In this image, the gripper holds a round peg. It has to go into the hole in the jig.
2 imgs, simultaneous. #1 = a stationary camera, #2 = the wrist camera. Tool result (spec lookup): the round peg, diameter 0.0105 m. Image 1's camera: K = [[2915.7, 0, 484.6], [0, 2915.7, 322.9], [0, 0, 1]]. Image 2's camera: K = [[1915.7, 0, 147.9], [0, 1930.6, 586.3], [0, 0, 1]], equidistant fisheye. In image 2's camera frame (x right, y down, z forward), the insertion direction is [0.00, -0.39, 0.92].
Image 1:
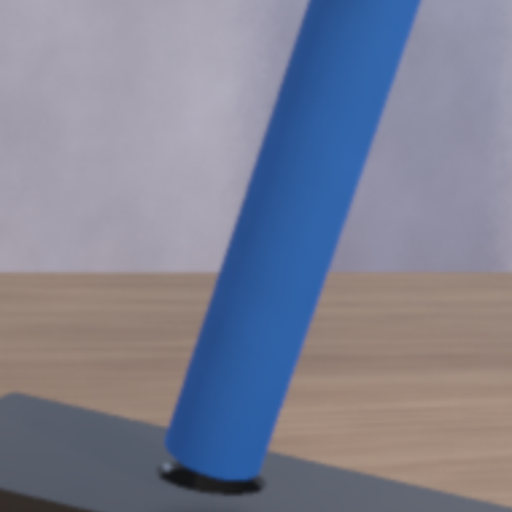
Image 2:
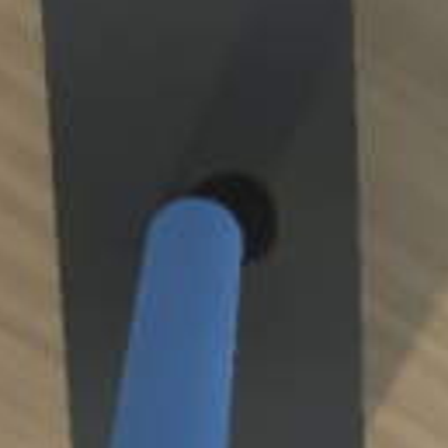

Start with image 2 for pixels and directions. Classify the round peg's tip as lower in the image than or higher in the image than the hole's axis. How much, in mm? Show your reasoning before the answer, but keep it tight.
Tip at [194, 241], hole at [230, 221]
Gap along the axis ≈ 3.8 mm
Pushed straight in, it lands at [193, 234]
Its miss has a component of 13.1 px toward the bottom of the picture
Scale that way ≈ 8.61 px/mm
Offset = 13.1 / 8.61 = 1.5 mm
Final answer: Lower, 1.5 mm
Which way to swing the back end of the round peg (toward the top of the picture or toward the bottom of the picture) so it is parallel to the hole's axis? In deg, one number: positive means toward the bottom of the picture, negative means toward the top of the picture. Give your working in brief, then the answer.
Tip at [194, 241]
30 mm back along its center line: [178, 370]
If it were straight, that would be at [201, 308]
The difference has a component of 64.4 px toward the bottom of the picture
At about 9.92 px/mm, that's 64.4 / 9.92 = 6.5 mm
Its back end leans asin(6.5 / 30) = 13° that way, so its tip points toward the top of the picture
Final answer: -13
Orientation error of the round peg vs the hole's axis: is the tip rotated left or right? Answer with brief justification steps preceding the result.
Tip at [194, 241]
30 mm back along its center line: [178, 370]
If it were straight, that would be at [201, 308]
The difference has a component of 22.5 px left
At about 10.23 px/mm, that's 22.5 / 10.23 = 2.2 mm
Its back end leans asin(2.2 / 30) = 4° that way, so its tip points right
Final answer: Right
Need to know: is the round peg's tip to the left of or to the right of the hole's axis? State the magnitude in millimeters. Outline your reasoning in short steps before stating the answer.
Tip at [194, 241], hole at [230, 221]
Gap along the axis ≈ 3.8 mm
Pushed straight in, it lands at [193, 234]
Its miss has a component of 36.4 px left
Scale that way ≈ 8.78 px/mm
Offset = 36.4 / 8.78 = 4.1 mm
Final answer: Left, 4.1 mm
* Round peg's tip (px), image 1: [212, 454]
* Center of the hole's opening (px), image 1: [211, 477]
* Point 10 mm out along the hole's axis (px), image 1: [223, 387]
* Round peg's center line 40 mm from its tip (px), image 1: [329, 107]
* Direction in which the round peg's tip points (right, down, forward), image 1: [-0.32, 0.88, 0.35]
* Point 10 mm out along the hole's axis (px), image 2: [234, 240]
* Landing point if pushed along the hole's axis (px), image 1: [207, 489]
